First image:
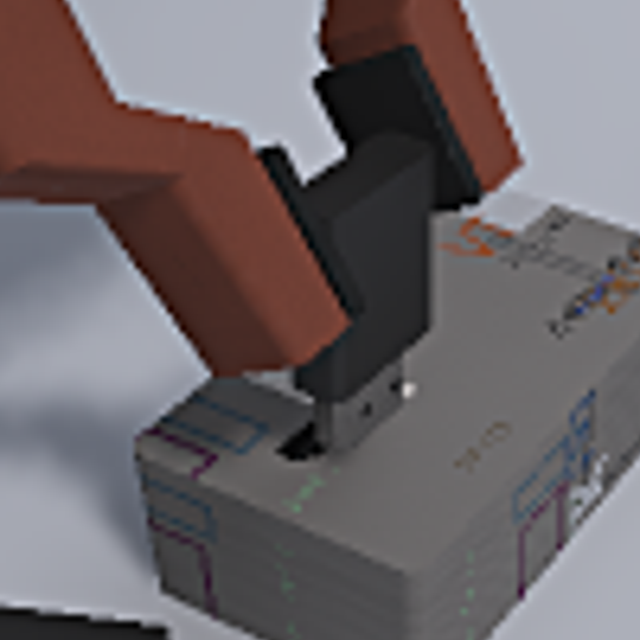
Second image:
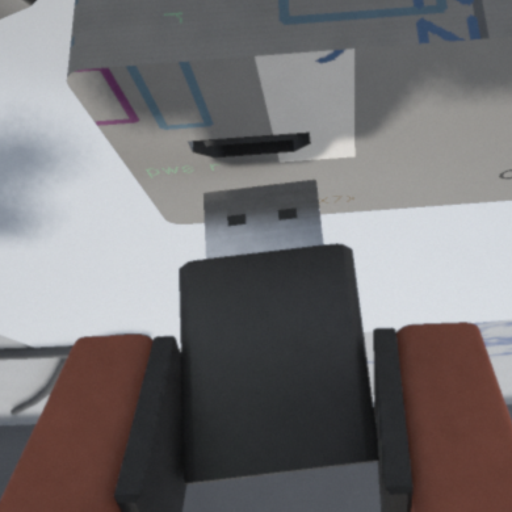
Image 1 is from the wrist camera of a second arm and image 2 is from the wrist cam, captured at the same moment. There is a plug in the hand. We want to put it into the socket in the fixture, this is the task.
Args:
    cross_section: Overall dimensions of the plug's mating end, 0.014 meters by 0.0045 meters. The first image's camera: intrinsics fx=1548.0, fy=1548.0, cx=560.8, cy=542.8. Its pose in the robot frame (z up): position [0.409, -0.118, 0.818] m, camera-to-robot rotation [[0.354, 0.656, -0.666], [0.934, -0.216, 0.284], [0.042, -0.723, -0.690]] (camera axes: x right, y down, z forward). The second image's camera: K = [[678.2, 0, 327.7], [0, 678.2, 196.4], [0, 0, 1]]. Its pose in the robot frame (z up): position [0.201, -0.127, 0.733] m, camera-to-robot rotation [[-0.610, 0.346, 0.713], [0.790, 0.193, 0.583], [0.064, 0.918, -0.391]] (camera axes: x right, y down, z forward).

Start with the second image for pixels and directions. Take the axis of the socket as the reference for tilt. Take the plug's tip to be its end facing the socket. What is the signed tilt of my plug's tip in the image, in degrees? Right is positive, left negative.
-3°
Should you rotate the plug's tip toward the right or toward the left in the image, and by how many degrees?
Toward the right, 3°
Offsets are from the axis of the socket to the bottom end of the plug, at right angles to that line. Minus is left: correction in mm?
-1.2 mm
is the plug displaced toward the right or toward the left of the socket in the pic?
toward the right
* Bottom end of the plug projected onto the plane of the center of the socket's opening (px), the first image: (367, 442)
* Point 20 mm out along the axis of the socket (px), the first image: (314, 292)
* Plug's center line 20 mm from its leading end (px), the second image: (274, 351)
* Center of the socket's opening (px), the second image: (251, 146)
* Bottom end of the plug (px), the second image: (262, 192)
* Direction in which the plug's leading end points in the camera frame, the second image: [-0.11, -0.91, 0.39]
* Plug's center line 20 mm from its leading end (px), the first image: (362, 276)
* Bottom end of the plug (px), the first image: (365, 419)
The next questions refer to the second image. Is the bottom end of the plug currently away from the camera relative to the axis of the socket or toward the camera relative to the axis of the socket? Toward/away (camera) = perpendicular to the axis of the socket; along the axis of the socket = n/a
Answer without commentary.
Away
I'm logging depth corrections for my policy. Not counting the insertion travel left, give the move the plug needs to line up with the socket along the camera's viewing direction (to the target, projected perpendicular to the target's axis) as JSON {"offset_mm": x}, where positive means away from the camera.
{"offset_mm": -5.8}
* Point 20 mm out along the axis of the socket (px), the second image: (254, 310)
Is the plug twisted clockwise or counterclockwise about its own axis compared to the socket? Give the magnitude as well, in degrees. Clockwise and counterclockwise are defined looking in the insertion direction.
0°
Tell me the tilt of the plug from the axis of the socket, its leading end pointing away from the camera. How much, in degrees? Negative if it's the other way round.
0
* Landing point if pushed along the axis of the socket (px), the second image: (261, 166)
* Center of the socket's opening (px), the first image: (325, 428)
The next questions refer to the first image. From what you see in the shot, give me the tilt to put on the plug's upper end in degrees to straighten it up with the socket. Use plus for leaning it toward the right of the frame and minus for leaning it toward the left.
-2°
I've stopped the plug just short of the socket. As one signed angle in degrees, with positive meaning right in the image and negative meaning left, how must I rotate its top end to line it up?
-2°
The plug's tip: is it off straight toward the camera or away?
Toward, by 2°.
